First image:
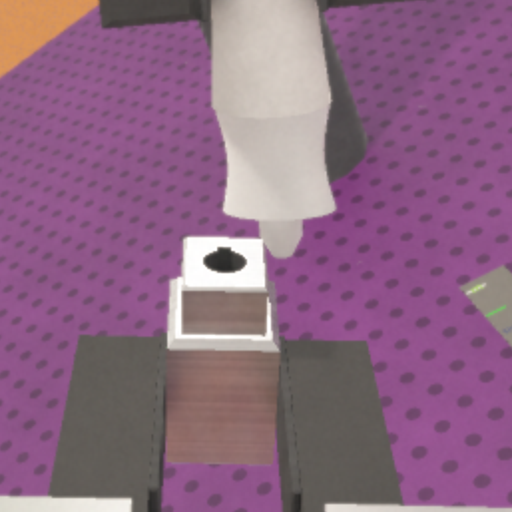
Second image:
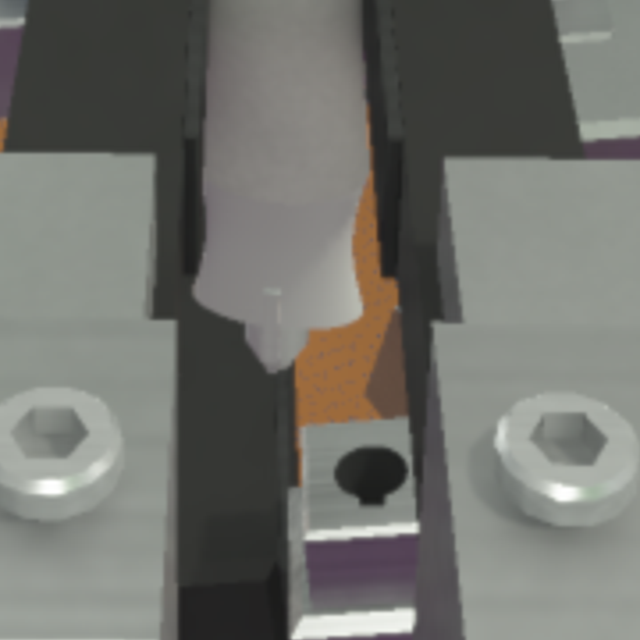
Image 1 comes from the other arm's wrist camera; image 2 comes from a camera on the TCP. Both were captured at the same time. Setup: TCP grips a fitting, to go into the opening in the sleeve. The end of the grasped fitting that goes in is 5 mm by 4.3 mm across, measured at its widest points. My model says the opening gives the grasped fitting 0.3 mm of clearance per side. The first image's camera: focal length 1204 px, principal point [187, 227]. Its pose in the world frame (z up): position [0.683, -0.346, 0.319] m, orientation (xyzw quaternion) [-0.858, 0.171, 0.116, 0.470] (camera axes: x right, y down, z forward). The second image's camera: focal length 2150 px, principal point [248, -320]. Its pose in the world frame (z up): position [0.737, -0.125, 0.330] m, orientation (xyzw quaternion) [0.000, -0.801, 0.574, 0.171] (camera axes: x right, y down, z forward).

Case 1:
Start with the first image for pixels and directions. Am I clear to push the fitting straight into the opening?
No. Tilt the fitting's tail end 7 degrees right and 4 degrees toward the camera, pivoting on its tip. Twist it 10 degrees counterclockwise, as seen from its tail end. Shift the fitting 6 mm left and 6 mm away from the camera. Then push it straight in.
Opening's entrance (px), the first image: [224, 261]
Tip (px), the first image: [282, 253]
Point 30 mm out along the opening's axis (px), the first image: [233, 0]
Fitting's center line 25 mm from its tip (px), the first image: [265, 20]
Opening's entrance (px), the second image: [371, 471]
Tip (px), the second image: [276, 358]
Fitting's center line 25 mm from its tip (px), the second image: [283, 56]
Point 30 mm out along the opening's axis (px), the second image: [331, 85]
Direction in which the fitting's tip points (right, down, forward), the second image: [-0.01, 0.90, 0.43]
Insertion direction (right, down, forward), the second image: [0.10, 0.93, 0.37]
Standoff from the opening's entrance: 5 mm
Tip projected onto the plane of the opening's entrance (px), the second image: [283, 416]
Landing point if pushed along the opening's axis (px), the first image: [280, 293]
